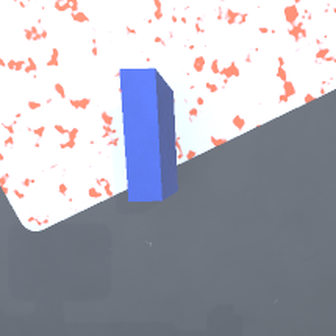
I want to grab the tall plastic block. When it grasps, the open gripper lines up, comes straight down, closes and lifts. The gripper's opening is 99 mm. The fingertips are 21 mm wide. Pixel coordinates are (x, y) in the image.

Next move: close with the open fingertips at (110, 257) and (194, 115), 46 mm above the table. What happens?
A finger catches its edge, and pushes it aside.
